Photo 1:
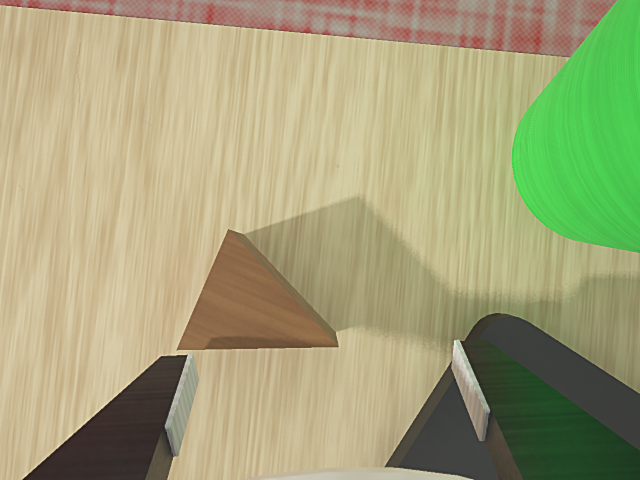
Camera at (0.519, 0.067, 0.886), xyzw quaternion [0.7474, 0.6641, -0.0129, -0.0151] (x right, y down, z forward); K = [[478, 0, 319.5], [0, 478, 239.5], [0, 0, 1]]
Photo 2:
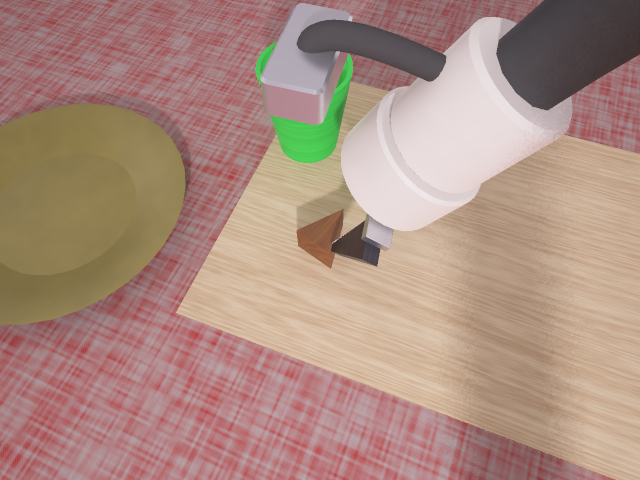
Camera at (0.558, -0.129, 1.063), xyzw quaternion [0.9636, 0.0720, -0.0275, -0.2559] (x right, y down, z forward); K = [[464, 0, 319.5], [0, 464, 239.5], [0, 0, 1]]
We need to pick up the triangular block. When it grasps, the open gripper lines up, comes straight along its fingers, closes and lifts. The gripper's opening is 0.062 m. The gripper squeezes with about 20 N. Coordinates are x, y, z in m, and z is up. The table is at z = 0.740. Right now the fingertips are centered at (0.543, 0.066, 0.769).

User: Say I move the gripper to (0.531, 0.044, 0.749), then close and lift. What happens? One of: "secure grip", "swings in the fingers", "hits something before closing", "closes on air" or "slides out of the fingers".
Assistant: secure grip

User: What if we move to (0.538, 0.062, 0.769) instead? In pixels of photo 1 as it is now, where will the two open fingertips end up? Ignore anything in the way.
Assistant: (177, 345) and (433, 333)
